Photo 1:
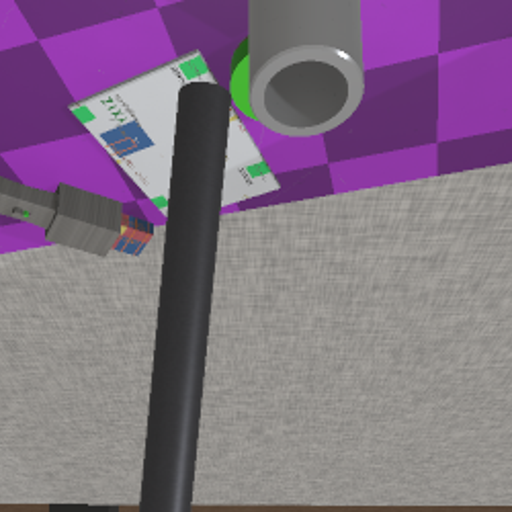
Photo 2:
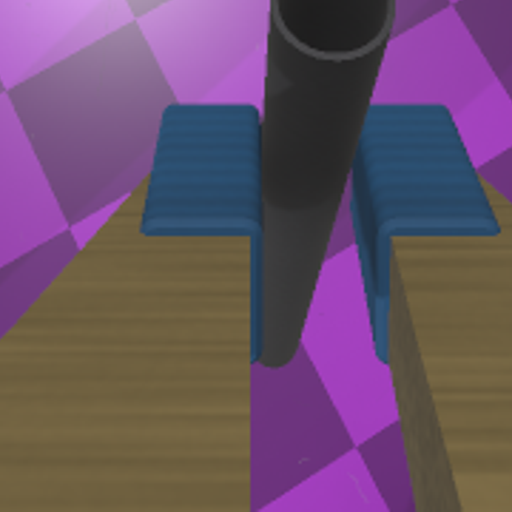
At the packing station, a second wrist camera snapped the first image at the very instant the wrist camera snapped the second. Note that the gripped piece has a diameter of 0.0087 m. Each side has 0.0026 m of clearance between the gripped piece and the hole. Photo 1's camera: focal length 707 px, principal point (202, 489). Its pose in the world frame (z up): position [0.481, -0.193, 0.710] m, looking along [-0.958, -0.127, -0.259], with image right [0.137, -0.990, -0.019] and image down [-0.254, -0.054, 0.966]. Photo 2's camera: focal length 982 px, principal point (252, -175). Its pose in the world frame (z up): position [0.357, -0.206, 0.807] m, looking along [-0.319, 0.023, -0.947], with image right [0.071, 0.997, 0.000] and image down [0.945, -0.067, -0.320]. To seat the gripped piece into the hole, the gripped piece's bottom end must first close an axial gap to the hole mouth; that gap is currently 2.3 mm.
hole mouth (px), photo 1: (305, 96)
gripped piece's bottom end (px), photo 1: (205, 95)
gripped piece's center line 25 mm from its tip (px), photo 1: (190, 250)
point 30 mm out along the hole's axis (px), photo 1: (309, 253)
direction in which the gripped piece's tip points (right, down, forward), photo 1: [0.10, -0.99, -0.05]
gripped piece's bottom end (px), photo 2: (273, 339)
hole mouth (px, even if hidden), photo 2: (176, 346)
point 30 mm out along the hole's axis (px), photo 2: (161, 383)
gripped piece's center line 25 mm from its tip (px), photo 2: (278, 309)
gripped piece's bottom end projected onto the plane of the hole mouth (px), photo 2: (273, 337)
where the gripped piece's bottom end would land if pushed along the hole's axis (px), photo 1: (205, 84)
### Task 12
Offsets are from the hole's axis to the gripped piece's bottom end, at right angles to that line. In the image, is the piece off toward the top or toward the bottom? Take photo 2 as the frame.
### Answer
Top
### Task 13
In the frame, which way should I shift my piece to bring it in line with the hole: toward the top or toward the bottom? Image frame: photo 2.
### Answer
bottom
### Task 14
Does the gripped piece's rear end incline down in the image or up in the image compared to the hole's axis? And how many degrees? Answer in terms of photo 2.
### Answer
18.4° up
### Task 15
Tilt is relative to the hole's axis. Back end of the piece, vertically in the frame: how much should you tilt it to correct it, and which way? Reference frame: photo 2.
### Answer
18.4°, down
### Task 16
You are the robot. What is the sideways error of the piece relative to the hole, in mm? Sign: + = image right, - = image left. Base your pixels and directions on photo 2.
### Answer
+17 mm
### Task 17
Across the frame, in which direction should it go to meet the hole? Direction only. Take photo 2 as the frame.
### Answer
left
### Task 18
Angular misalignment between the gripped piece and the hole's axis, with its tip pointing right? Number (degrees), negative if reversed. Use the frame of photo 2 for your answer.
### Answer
-0.9
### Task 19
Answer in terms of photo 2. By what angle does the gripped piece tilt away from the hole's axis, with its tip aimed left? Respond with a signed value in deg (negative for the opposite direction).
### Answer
0.9
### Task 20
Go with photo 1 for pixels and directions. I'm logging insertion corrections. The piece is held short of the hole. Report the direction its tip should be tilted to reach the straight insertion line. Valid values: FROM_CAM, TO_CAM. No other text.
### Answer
FROM_CAM
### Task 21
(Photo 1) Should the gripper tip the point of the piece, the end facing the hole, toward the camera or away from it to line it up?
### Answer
Away from it
